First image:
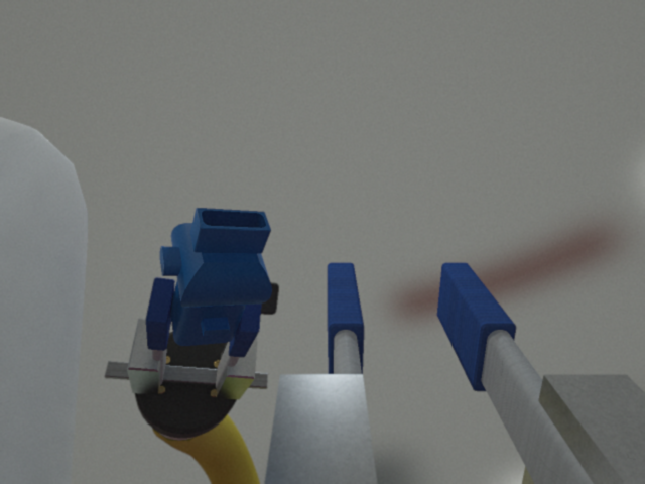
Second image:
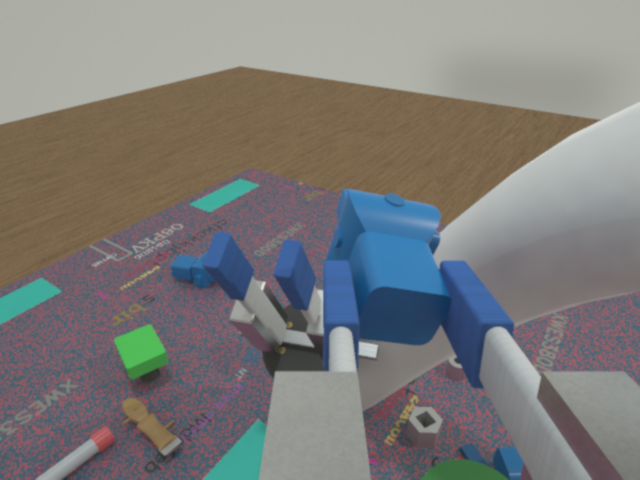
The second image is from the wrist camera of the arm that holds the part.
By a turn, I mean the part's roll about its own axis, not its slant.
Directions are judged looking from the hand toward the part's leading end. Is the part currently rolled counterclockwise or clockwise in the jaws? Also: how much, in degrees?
clockwise, 15°

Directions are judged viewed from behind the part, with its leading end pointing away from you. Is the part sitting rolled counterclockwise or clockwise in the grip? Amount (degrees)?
clockwise, 15°

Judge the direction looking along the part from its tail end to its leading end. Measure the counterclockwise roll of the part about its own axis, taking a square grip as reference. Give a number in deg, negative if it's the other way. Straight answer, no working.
-15
